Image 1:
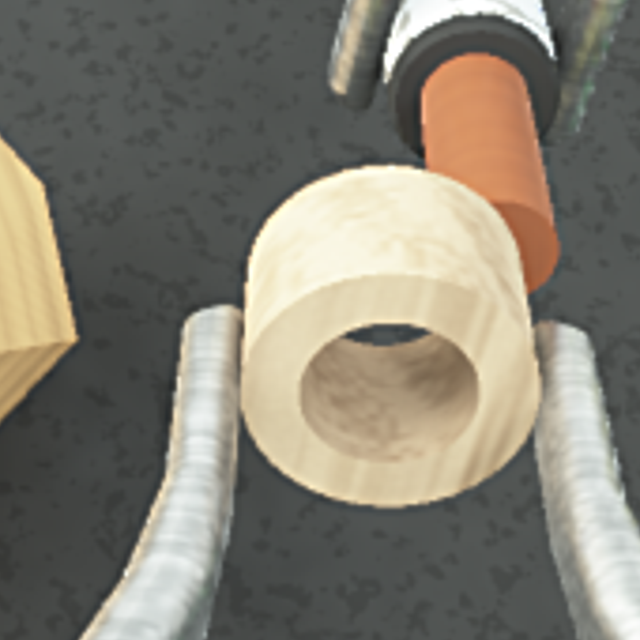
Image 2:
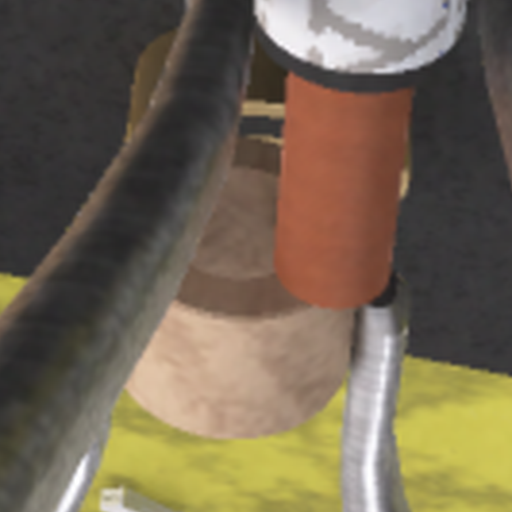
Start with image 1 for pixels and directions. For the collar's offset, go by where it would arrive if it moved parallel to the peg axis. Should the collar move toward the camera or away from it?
toward

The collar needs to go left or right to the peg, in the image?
Right

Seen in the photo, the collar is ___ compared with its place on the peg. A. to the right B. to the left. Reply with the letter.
B

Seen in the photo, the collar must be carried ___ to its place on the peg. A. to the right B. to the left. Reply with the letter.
A
